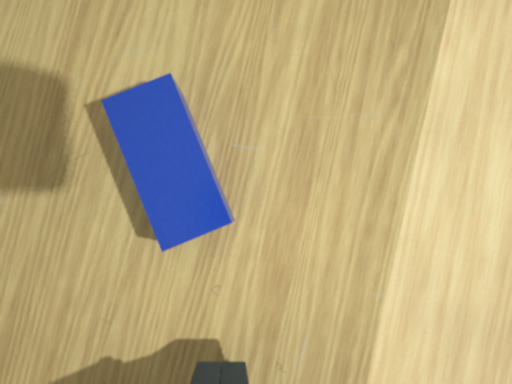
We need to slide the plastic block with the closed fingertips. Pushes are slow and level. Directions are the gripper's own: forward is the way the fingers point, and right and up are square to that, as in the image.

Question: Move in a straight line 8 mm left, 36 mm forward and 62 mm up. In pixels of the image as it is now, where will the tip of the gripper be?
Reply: (201, 180)

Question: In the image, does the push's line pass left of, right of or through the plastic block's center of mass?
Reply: Right of it

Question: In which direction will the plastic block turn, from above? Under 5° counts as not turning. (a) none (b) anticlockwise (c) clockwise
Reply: b

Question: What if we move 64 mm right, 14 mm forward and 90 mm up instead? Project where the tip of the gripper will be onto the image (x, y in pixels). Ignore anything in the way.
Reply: (439, 127)
